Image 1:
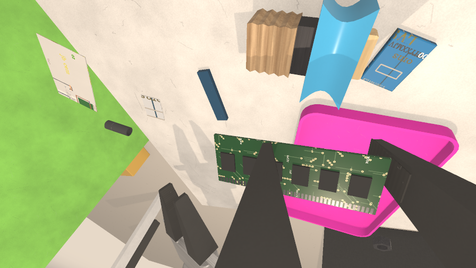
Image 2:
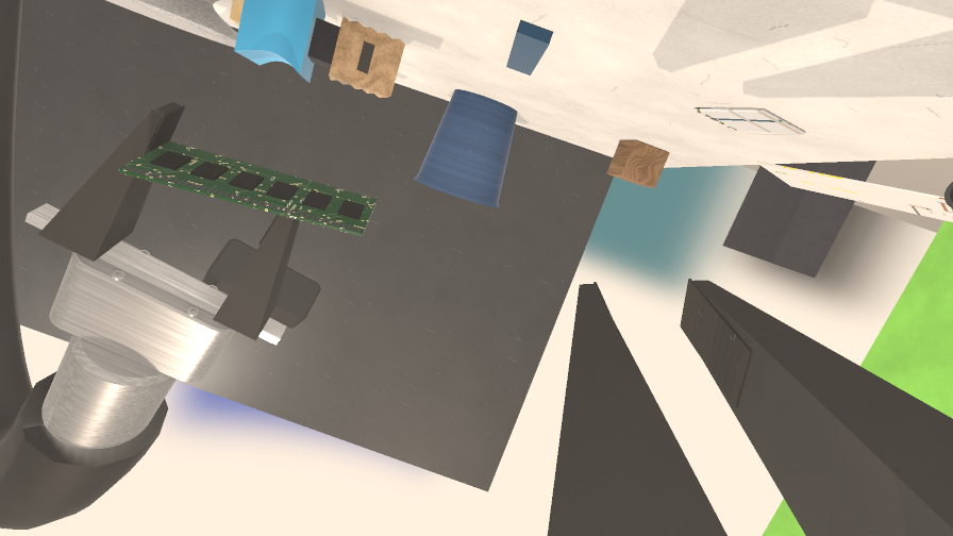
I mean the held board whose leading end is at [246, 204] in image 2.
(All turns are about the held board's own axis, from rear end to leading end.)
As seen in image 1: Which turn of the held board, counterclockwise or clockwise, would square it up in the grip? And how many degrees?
20.7 degrees counterclockwise
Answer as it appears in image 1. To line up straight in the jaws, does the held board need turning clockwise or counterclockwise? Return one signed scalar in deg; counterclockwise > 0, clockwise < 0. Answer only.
20.7
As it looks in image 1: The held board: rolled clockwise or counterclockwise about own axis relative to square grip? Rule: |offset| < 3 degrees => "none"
clockwise
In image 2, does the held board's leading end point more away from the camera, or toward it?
toward
